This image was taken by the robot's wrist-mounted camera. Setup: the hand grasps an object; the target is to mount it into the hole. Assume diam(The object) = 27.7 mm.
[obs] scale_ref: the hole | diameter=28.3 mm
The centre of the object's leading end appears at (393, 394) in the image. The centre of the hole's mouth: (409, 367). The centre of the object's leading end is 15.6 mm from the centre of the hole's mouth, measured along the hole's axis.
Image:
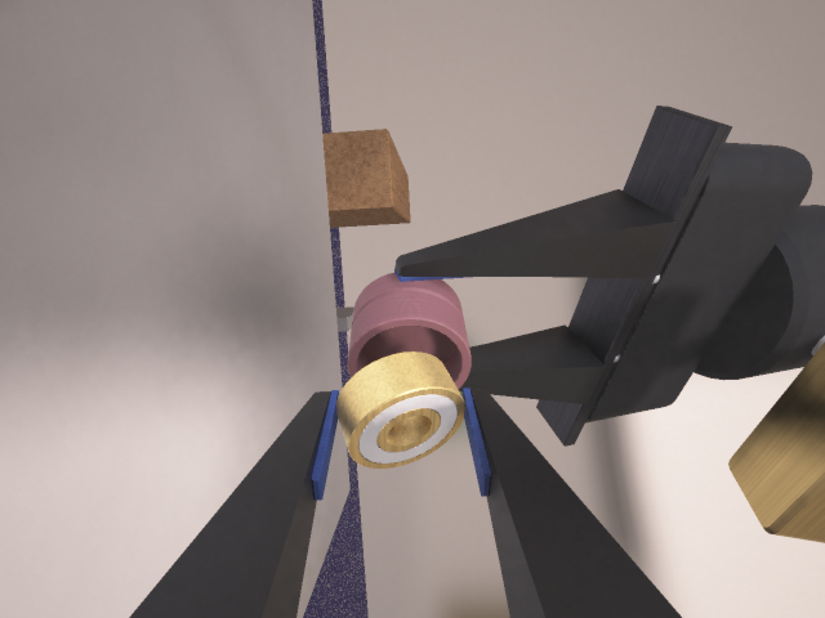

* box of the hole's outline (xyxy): [357, 326, 461, 402]
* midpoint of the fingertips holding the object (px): (401, 398)
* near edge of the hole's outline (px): (409, 326)
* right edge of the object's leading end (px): (446, 378)
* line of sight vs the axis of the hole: 43.9°
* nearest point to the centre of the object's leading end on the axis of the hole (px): (411, 411)
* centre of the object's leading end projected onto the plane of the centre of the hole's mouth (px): (393, 350)
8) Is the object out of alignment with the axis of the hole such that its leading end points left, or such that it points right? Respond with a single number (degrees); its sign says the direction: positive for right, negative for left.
-19.5
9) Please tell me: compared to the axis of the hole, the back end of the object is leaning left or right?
right
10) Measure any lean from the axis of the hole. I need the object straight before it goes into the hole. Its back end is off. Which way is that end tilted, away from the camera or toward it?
Away from the camera.
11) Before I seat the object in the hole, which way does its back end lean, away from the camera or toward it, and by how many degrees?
Away from the camera, by 4.9 degrees.
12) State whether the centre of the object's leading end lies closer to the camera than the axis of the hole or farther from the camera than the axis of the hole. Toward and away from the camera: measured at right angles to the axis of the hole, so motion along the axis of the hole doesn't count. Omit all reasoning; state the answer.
closer
